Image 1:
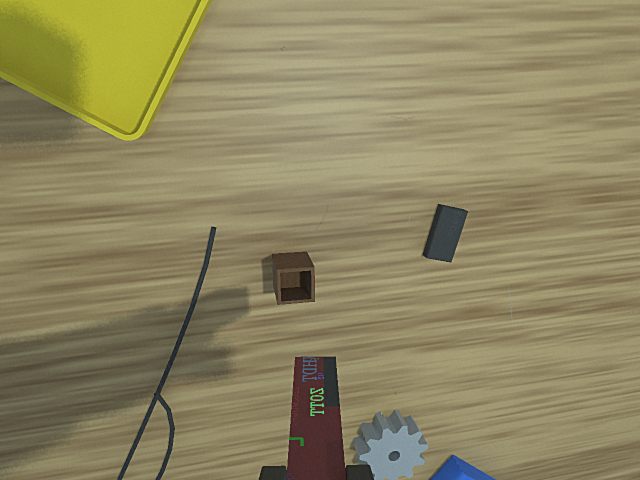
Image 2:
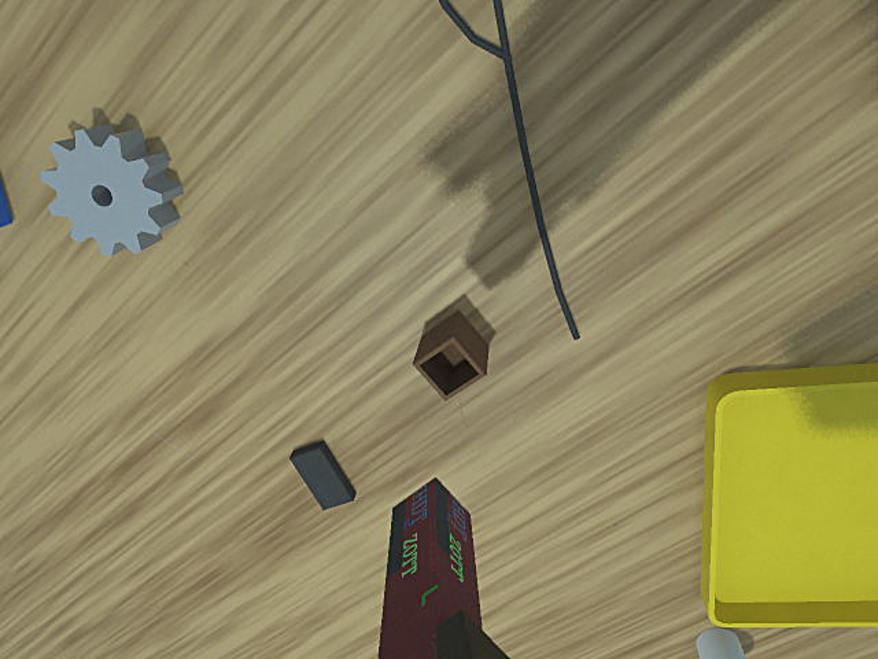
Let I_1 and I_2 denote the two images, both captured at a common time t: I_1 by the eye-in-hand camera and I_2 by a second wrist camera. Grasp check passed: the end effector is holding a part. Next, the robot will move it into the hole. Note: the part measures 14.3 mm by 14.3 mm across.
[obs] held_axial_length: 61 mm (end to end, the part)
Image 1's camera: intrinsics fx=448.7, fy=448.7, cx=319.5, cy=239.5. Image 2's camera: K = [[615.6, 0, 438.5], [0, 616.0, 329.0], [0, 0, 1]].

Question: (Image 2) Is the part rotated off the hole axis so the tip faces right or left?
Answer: Left
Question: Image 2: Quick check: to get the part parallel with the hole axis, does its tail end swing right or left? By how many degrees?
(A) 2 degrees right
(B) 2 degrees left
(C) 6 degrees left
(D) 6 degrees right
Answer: C
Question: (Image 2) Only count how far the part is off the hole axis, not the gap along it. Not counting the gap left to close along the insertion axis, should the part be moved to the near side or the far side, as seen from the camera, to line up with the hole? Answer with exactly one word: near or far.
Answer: far
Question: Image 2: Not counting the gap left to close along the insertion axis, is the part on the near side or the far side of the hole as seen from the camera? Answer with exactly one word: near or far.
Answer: near
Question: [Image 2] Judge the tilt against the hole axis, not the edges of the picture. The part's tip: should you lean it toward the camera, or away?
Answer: toward
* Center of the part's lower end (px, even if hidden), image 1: [315, 372]
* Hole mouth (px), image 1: [296, 286]
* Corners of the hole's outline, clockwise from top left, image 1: [280, 272], [311, 270], [311, 299], [281, 301]
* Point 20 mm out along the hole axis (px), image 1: [301, 302]
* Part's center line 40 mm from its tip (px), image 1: [316, 459]
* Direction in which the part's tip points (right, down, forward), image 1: [-0.01, -0.31, 0.95]
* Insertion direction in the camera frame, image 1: [-0.19, -0.29, 0.94]
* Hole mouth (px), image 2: [449, 369]
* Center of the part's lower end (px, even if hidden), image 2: [431, 509]
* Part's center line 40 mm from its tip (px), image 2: [432, 627]
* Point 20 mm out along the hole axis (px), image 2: [443, 397]
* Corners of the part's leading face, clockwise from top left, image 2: [397, 506], [435, 478], [465, 511], [428, 538]
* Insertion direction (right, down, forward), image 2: [0.12, -0.41, 0.90]
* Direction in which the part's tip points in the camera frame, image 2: [-0.01, -0.31, 0.95]
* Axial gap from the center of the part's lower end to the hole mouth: 79.8 mm
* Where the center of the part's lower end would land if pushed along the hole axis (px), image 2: [458, 365]
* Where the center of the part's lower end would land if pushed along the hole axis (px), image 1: [288, 285]
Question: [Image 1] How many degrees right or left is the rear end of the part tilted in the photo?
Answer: 10° left.
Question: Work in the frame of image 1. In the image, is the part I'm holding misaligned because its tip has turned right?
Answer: Yes
